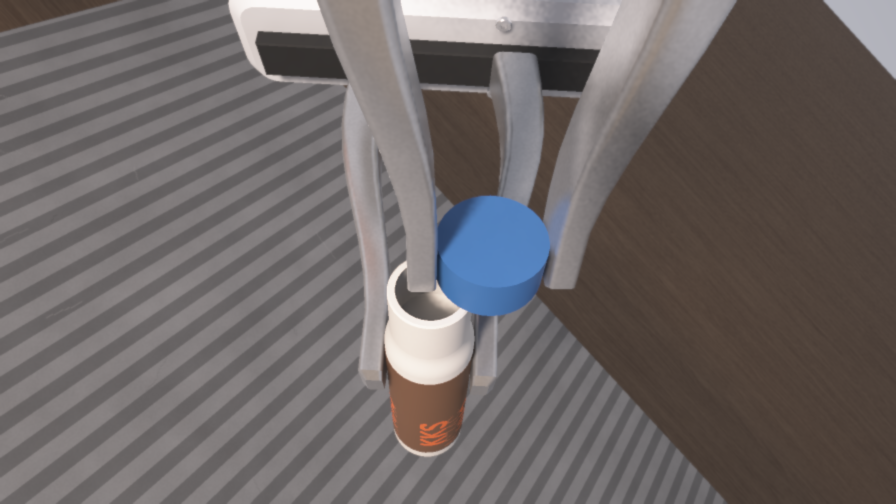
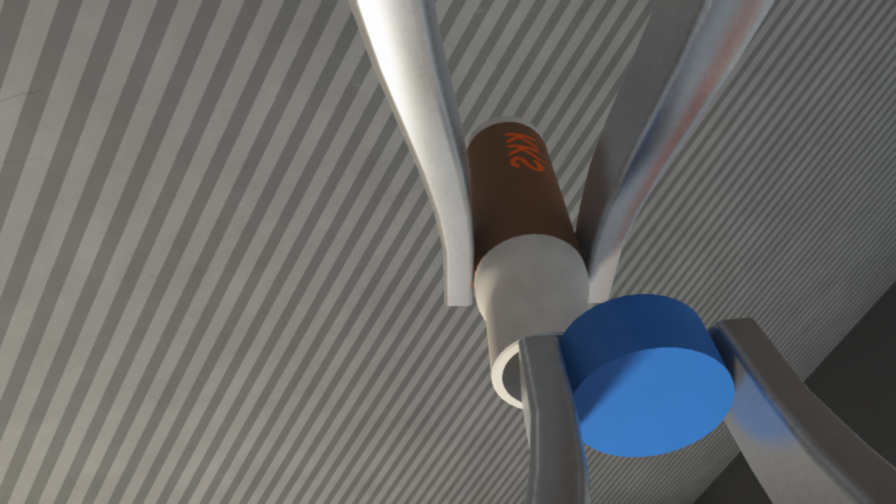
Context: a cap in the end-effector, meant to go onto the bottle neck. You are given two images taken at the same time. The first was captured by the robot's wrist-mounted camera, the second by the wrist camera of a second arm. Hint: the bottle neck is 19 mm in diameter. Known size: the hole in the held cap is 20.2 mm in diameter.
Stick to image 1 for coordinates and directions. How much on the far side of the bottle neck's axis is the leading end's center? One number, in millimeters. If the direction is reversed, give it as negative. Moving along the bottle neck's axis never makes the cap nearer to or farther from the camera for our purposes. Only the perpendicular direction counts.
6.2

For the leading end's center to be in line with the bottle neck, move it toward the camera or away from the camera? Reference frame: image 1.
toward

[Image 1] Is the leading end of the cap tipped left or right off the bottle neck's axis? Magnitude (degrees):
0°
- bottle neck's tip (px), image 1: (430,289)
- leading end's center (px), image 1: (488,270)
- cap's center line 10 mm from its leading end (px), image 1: (492,243)
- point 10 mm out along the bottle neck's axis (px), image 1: (431,263)
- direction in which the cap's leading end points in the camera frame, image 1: [-0.04, 0.58, 0.81]
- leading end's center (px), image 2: (629,349)
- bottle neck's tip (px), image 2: (549,375)
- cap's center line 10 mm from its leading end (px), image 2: (647,398)
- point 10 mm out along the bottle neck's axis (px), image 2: (558,424)
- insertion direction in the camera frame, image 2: [-0.01, -0.58, 0.81]
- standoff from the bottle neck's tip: 0.2 mm
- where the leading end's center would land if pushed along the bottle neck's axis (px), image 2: (629,348)
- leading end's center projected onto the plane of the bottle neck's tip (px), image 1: (487,270)
